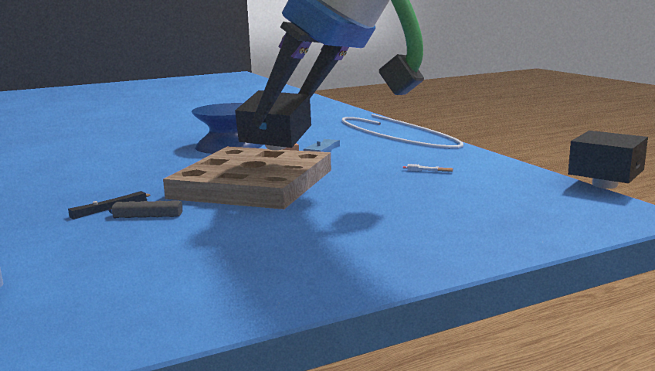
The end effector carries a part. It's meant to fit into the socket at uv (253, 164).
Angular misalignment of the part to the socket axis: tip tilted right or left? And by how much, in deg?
Right, 2°

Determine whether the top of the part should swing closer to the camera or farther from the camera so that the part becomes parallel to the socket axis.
Farther

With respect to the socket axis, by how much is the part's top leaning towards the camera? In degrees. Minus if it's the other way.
12

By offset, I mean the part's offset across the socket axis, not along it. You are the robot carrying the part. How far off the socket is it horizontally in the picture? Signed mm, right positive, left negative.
+24.3 mm

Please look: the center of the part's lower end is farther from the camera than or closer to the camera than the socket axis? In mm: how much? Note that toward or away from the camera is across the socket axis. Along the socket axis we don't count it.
Hard to tell from this view: somewhere between 22.0 mm closer and 6.0 mm closer. A closer look or another angle would help.

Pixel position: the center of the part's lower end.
(276, 145)

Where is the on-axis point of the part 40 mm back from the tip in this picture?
(273, 106)

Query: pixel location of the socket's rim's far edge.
(253, 161)

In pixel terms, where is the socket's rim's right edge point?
(266, 163)

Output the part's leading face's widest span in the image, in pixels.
22 px

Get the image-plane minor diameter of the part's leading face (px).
10 px

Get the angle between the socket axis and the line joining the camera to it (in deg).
75°

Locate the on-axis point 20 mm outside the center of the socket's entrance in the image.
(251, 144)

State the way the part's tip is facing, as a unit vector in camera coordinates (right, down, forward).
[0.03, 0.87, 0.49]

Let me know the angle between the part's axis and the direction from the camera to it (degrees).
65°

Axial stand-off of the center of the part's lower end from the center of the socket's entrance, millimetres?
20.0 mm

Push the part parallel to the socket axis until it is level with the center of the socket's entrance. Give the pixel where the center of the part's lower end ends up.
(278, 165)

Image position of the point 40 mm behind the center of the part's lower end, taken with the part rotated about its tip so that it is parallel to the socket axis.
(274, 104)
